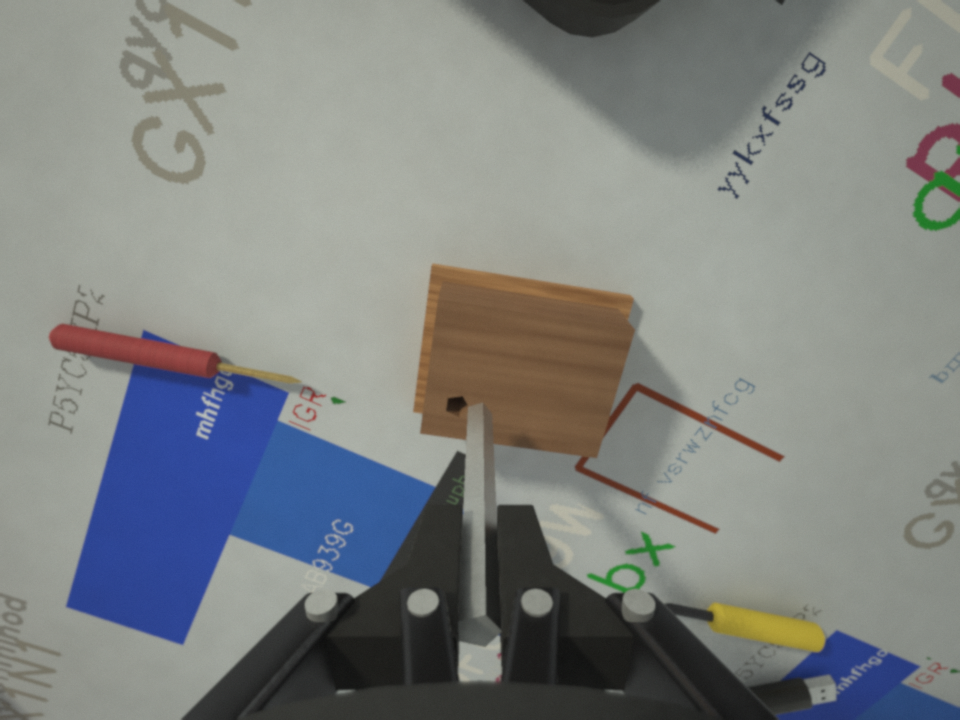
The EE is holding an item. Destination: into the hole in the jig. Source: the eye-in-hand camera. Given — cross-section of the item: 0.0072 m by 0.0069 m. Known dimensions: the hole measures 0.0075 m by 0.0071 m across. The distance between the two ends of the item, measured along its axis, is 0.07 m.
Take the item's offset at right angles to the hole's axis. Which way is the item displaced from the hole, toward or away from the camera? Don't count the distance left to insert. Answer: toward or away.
toward
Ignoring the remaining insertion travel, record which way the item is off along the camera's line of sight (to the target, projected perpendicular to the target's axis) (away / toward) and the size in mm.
Toward, 4.2 mm
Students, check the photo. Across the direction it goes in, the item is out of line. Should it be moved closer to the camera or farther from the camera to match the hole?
Farther
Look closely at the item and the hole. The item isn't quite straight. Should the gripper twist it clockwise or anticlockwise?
clockwise
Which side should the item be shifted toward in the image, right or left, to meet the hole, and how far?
Left, 6.5 mm
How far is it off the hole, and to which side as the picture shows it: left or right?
6.5 mm to the right
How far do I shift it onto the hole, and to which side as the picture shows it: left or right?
6.5 mm to the left
